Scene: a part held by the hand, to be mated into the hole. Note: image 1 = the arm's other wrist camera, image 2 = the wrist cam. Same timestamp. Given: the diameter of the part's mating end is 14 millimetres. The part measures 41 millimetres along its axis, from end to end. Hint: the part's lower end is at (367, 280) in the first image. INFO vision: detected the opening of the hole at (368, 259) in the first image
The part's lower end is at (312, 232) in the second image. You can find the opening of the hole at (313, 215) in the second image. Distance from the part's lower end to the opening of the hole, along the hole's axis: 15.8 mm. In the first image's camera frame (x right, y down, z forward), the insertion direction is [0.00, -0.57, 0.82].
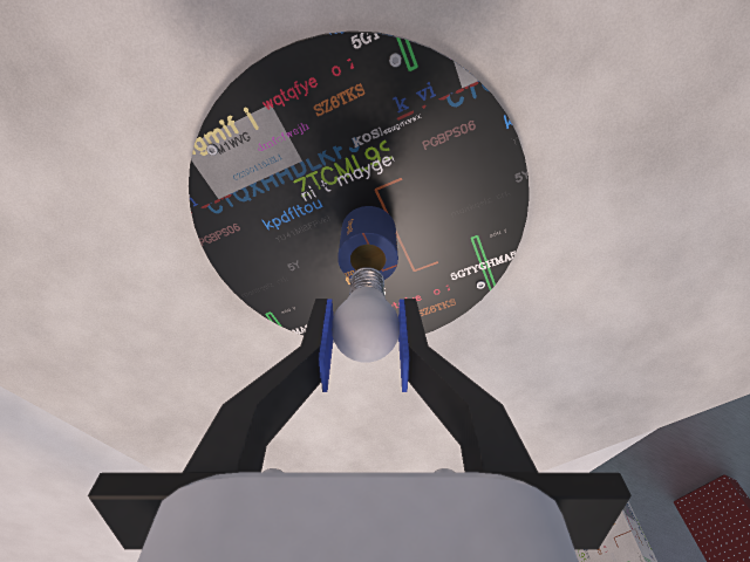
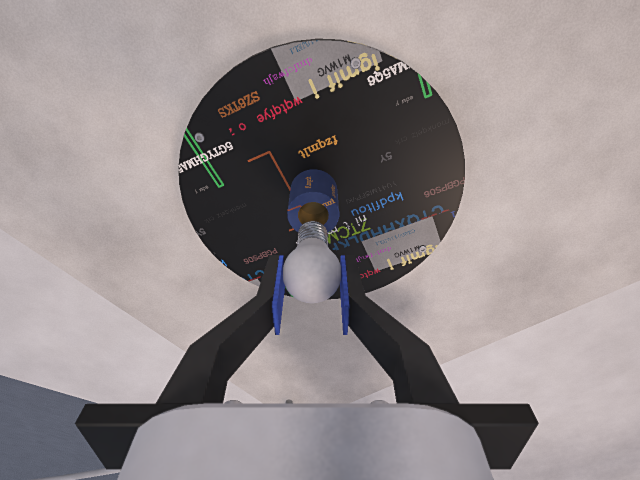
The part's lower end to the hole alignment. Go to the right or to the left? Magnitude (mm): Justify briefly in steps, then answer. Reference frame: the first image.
Leading end at (367, 280), hole at (368, 259)
Gap along the axis ≈ 15.8 mm
Pushed straight in, it lands at (368, 260)
Its miss has a component of 0.1 px to the right
Scale that way ≈ 2.3 px/mm
Offset = 0.1 / 2.3 = 0.0 mm
So: 0.0 mm
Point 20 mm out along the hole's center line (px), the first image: (367, 286)
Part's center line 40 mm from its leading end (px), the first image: (365, 349)
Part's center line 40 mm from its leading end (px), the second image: (311, 291)
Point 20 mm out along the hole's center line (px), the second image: (312, 238)
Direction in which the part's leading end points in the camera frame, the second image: [-0.01, -0.58, 0.82]
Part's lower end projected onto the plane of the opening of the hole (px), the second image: (313, 215)
